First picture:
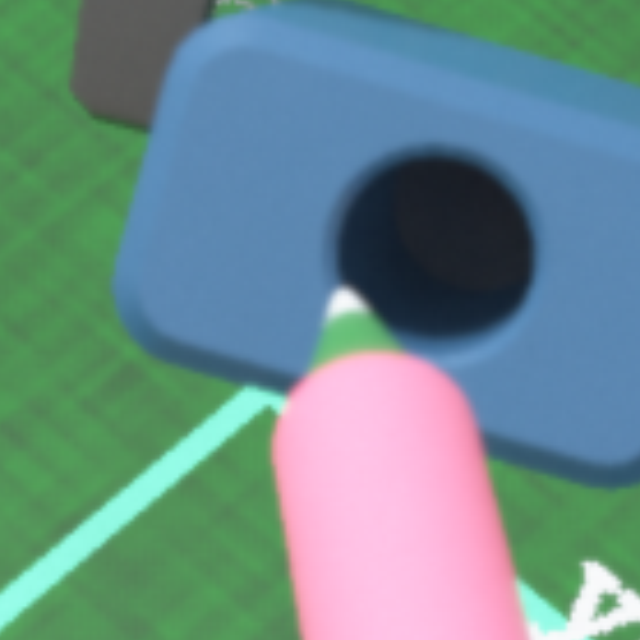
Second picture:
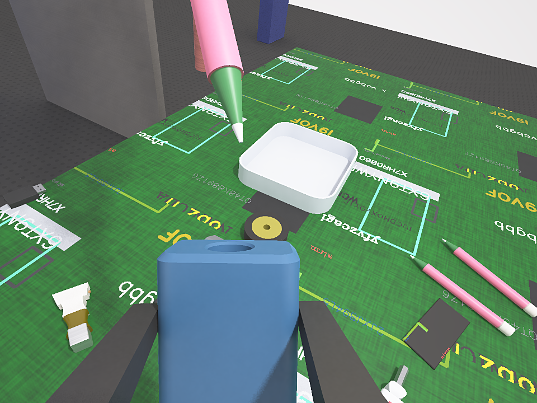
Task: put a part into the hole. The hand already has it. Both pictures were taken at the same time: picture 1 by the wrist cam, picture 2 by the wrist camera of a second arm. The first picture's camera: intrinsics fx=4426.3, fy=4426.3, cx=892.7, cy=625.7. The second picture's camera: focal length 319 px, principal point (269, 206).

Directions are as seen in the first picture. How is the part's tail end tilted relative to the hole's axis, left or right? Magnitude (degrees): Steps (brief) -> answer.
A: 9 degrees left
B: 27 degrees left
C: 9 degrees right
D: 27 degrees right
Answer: Leading end at (344, 299)
30 mm back along its center line: (395, 539)
If it were straight, that would be at (283, 362)
The difference has a component of 104.2 px right
At about 21.31 px/mm, that's 104.2 / 21.31 = 4.9 mm
Its tail end leans asin(4.9 / 30) = 9° that way, so its leading end points left
=> C
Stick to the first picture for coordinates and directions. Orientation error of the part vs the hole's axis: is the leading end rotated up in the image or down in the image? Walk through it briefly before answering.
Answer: Leading end at (344, 299)
30 mm back along its center line: (395, 539)
If it were straight, that would be at (283, 362)
The difference has a component of 182.4 px down in the image
At about 21.08 px/mm, that's 182.4 / 21.08 = 8.7 mm
Its tail end leans asin(8.7 / 30) = 17° that way, so its leading end points up in the image
=> Up
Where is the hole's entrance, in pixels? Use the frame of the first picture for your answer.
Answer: (435, 256)
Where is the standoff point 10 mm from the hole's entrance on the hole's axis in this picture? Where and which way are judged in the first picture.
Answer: (422, 272)
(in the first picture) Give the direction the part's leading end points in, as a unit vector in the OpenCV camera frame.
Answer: [-0.19, -0.44, 0.88]
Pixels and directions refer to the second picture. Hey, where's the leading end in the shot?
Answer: (241, 142)
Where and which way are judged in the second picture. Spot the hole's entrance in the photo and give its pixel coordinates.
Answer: (230, 246)
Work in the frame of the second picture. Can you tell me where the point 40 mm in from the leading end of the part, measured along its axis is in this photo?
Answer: (210, 10)
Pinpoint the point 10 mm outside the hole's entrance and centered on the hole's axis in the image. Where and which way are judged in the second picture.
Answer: (230, 209)
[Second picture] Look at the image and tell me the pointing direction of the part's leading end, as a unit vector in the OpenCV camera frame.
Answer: [0.23, 0.96, -0.15]
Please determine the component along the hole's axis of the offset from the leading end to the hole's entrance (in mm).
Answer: 27.8 mm
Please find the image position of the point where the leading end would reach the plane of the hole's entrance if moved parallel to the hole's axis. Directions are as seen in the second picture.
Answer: (240, 245)
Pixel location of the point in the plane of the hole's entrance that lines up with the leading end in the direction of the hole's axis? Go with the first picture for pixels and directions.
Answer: (387, 254)
